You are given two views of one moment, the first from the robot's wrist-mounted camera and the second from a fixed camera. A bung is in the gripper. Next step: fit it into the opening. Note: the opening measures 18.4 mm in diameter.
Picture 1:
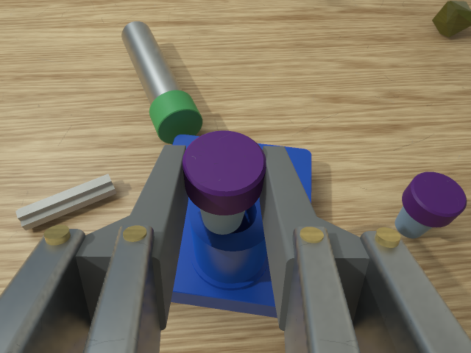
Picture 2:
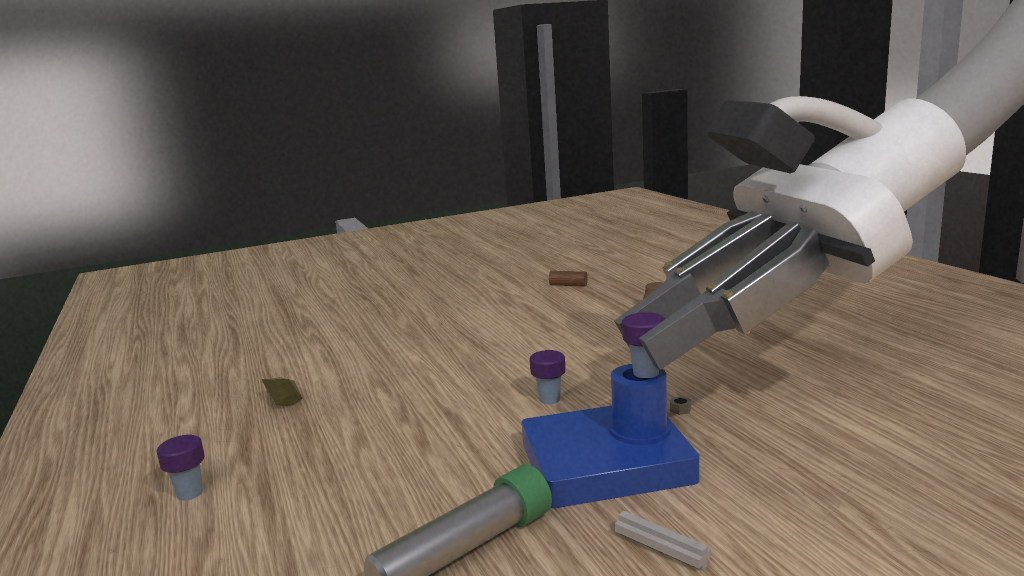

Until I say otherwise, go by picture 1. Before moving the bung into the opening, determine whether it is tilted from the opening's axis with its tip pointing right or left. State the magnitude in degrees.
Left, 1°
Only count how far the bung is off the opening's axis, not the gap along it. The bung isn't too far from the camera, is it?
No, it isn't.
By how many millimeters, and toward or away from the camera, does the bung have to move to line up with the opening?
3 mm away from the camera.
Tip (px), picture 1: (222, 216)
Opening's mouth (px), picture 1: (232, 211)
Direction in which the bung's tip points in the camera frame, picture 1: [-0.04, 0.59, 0.80]
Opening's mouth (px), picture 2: (638, 374)
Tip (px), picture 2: (646, 373)
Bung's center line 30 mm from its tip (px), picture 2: (643, 324)
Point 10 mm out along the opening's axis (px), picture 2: (638, 358)
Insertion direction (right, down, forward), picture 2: [0.07, 0.95, 0.30]
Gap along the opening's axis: 2 mm
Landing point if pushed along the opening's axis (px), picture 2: (646, 375)
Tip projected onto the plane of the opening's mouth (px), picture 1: (222, 218)
